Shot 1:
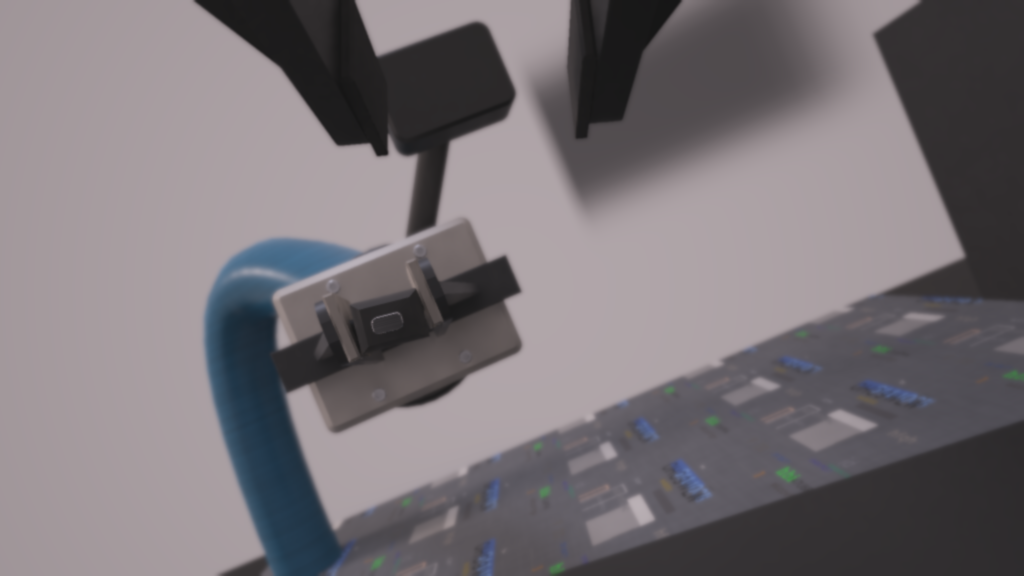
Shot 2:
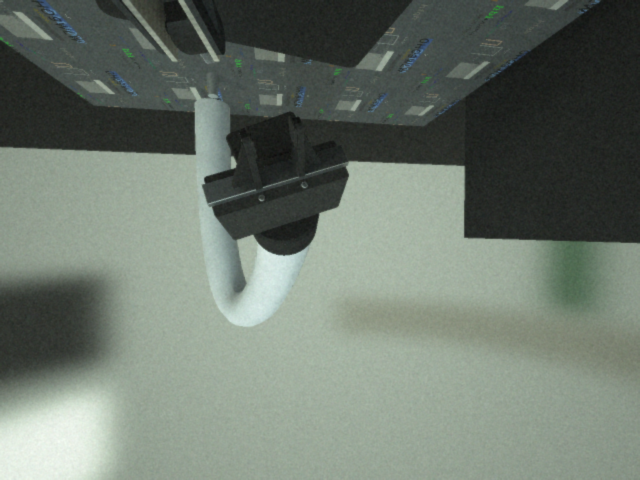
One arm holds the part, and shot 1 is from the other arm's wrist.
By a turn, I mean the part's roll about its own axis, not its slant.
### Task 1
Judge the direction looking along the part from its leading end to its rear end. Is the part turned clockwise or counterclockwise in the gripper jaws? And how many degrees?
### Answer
clockwise, 9°
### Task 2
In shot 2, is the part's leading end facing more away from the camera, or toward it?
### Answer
away
